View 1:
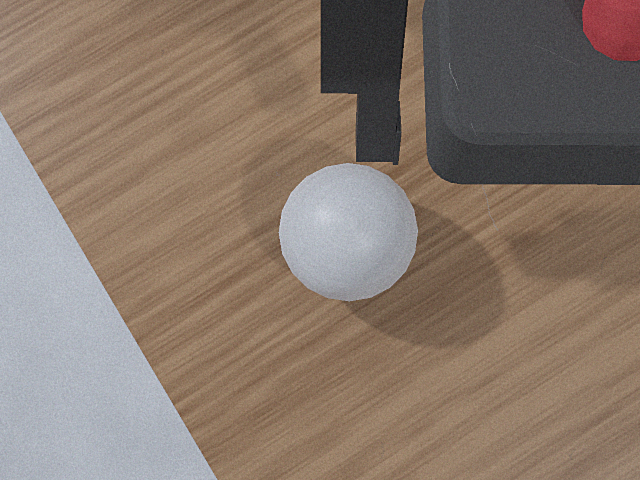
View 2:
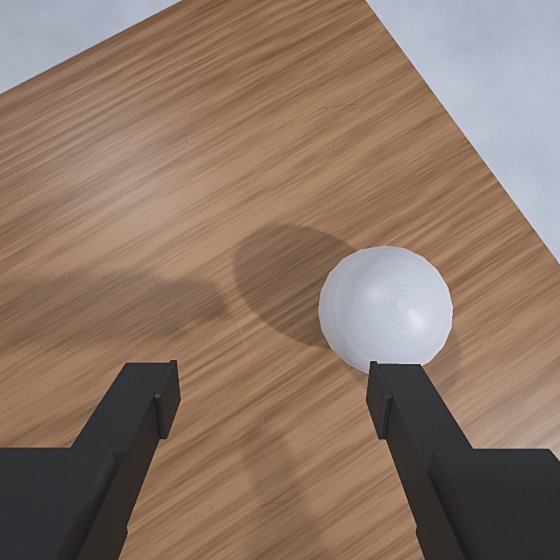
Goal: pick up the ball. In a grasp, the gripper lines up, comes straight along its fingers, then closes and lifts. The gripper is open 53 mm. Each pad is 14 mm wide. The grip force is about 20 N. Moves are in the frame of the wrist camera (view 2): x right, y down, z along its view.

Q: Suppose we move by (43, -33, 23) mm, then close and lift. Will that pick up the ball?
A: No.

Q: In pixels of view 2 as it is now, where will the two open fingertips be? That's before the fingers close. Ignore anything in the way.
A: (323, 266) and (476, 268)

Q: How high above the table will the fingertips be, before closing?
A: 41 mm

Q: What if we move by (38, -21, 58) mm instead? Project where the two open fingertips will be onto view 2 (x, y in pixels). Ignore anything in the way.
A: (301, 297) and (423, 298)

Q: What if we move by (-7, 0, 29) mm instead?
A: (180, 358) and (328, 359)

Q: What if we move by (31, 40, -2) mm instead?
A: (291, 528) and (482, 528)

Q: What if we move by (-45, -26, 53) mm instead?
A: (107, 285) and (232, 286)

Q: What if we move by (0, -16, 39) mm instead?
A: (206, 312) and (343, 313)
